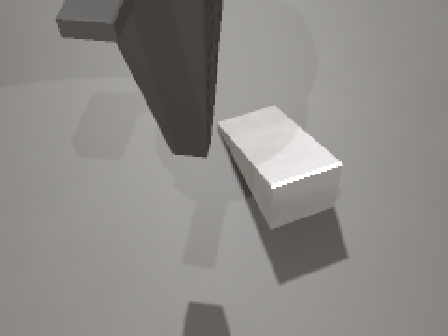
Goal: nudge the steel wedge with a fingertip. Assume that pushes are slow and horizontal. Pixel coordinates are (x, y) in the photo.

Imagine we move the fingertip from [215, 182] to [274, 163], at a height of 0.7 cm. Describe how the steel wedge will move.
It slides, and turns clockwise by about 30° (seen from above).
